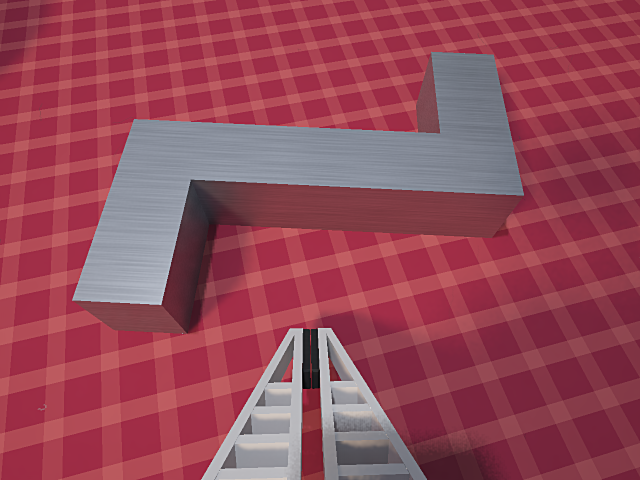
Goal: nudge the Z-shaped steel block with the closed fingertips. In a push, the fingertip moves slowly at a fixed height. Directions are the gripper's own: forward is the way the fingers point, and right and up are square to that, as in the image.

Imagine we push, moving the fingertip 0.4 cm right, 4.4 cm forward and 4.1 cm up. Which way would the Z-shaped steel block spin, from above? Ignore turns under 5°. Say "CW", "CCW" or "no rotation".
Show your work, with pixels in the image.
The push goes from [310, 336] to [317, 173].
In the image, it goes mostly up.
The center of mass is at [319, 180].
The push's line passes through the center of mass.
Pushing up, through the center of mass, slides it with almost no turn.
Answer: no rotation
